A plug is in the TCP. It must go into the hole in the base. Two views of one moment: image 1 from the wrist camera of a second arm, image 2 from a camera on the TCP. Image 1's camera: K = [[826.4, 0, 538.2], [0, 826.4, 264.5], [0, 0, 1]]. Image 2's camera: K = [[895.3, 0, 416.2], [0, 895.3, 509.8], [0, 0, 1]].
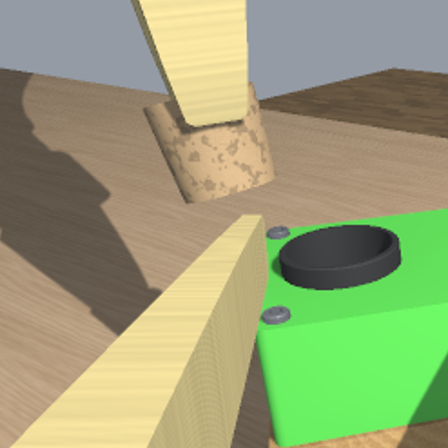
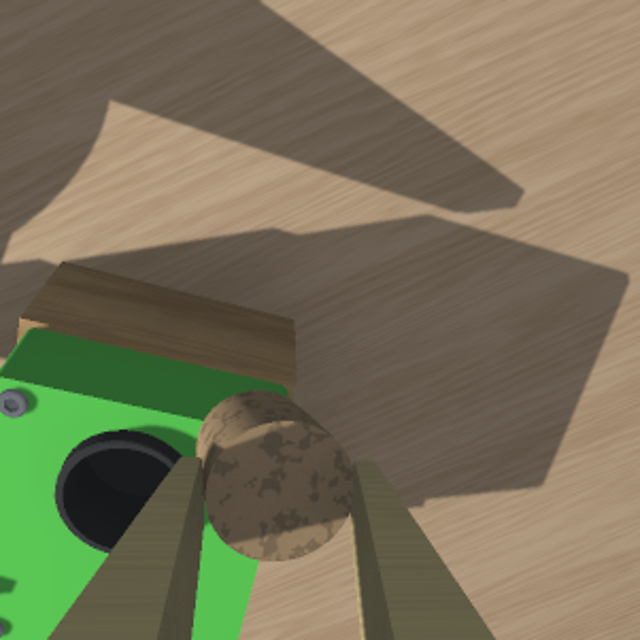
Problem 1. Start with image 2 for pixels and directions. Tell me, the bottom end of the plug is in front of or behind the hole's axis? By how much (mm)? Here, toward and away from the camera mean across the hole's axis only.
27.0 mm in front
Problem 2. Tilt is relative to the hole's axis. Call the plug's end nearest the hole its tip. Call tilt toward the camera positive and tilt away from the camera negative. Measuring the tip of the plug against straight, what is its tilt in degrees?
-9.2°
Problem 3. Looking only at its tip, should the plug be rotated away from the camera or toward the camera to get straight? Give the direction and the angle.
Toward the camera, 9.2°
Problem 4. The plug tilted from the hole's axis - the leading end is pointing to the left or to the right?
Left
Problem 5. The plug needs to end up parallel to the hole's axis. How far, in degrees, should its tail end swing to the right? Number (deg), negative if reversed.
-10.6
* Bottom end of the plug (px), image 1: (231, 189)
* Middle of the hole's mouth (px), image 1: (339, 245)
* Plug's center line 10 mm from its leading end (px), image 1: (220, 156)
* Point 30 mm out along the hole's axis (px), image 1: (324, 138)
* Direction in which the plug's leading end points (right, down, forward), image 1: [0.24, 0.93, 0.27]
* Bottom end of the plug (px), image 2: (256, 446)
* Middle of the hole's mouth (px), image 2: (125, 501)
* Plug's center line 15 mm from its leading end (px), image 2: (269, 470)
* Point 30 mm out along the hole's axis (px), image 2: (104, 572)
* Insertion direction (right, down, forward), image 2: [-0.13, -0.51, 0.85]
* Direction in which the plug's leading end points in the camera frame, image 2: [-0.34, -0.40, 0.85]
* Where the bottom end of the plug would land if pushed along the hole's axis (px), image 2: (257, 424)
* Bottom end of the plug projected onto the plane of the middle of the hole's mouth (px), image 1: (238, 226)
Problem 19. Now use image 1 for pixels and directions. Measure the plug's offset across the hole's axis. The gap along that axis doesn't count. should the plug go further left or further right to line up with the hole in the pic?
further right
